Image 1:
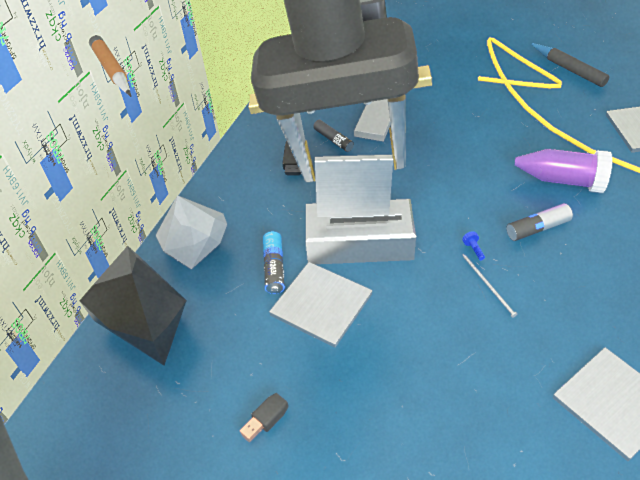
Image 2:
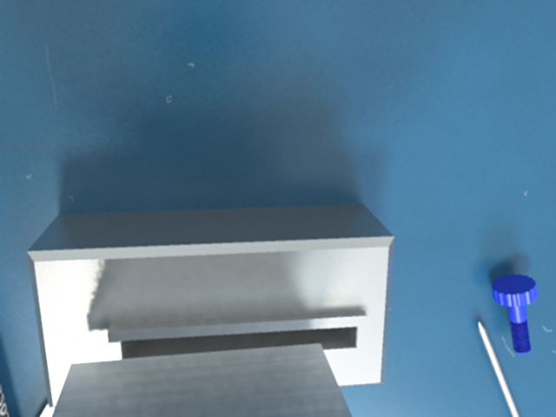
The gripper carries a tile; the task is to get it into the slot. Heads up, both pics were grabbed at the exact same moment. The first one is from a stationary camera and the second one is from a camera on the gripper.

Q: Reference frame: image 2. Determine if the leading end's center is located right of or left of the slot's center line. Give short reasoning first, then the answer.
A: Leading end at (200, 361), slot at (242, 344)
Gap along the axis ≈ 5.9 mm
Pushed straight in, it lands at (200, 347)
Its miss has a component of 41.7 px left
Scale that way ≈ 4.47 px/mm
Offset = 41.7 / 4.47 = 9.3 mm
So: Left
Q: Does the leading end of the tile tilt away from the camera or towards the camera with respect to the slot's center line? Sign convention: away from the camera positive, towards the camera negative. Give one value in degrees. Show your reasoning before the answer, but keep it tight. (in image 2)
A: Leading end at (200, 361)
10 mm back along its center line: (201, 389)
If it were straight, that would be at (199, 389)
The difference has a component of 0.0 px towards the camera
At about 4.37 px/mm, that's 0.0 / 4.37 = 0.0 mm
Its back end leans asin(0.0 / 10) = 0° that way
So: 0
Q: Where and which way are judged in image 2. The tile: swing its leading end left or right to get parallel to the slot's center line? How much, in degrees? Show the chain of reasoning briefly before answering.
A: Leading end at (200, 361)
10 mm back along its center line: (201, 389)
If it were straight, that would be at (199, 389)
The difference has a component of 1.4 px right
At about 5.14 px/mm, that's 1.4 / 5.14 = 0.3 mm
Its back end leans asin(0.3 / 10) = 2° that way, so its leading end points left
So: Right, 2°
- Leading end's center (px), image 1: (353, 214)
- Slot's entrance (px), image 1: (365, 218)
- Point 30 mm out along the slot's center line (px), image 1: (365, 189)
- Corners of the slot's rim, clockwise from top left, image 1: (329, 218), (401, 214), (402, 219), (330, 223)
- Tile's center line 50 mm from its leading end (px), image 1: (353, 163)
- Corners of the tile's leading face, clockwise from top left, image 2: (70, 362), (320, 342), (319, 361), (73, 381)
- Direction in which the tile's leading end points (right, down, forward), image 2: [-0.15, -0.29, 0.95]
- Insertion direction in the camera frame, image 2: [-0.12, -0.29, 0.95]
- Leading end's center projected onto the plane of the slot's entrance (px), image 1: (353, 219)
